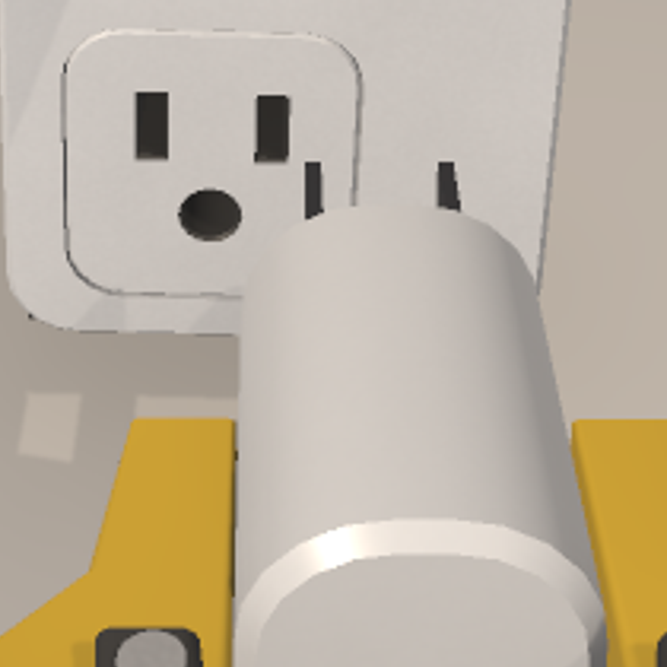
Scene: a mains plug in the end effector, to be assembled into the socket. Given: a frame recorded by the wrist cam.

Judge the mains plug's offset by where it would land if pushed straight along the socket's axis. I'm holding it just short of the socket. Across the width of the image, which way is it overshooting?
To the right.

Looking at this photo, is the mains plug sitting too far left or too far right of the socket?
It's sitting too far right.

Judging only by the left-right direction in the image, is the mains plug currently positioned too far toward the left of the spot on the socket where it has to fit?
No

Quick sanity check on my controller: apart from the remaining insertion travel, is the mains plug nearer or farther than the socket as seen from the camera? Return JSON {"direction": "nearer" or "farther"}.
{"direction": "nearer"}

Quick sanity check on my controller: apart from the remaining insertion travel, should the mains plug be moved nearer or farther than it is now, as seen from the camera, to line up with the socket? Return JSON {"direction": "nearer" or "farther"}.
{"direction": "farther"}
